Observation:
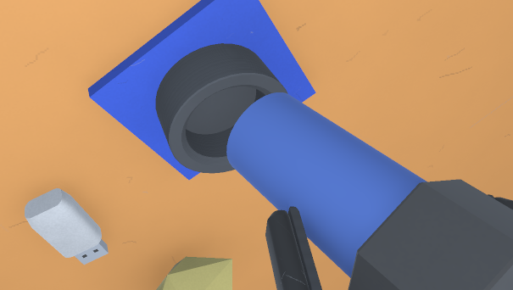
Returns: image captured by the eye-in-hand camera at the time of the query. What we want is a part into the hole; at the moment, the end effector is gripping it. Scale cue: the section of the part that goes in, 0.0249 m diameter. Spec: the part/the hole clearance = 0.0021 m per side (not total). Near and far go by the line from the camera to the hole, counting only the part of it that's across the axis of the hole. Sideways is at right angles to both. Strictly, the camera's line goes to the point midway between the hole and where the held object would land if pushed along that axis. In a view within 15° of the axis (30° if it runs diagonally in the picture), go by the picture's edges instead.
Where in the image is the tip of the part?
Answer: (263, 133)

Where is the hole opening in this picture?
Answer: (231, 127)

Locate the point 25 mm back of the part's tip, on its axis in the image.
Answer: (338, 190)

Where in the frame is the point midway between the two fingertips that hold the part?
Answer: (383, 213)

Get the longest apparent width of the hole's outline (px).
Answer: 92

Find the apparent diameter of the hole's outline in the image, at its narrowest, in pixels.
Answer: 63

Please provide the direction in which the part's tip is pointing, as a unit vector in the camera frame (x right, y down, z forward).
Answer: [-0.49, -0.44, 0.75]

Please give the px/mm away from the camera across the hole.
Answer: 2.2

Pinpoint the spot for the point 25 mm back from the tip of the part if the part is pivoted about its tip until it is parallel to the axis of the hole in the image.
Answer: (312, 206)

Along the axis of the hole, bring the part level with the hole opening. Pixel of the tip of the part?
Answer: (240, 98)

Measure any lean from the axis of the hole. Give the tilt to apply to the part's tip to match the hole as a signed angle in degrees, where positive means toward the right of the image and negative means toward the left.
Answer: +16°

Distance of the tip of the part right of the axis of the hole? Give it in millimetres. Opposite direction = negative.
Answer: +7.1

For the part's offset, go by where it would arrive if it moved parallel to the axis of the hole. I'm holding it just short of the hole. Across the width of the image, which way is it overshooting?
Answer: To the right.

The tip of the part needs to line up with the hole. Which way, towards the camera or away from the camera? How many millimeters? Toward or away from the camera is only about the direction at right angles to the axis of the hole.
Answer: 8.9 mm away

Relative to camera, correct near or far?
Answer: Far
